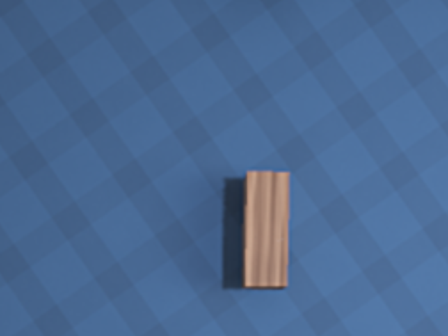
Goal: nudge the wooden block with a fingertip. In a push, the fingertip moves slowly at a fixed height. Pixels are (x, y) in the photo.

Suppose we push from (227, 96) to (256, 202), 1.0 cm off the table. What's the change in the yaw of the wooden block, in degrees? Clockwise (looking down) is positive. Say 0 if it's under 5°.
0
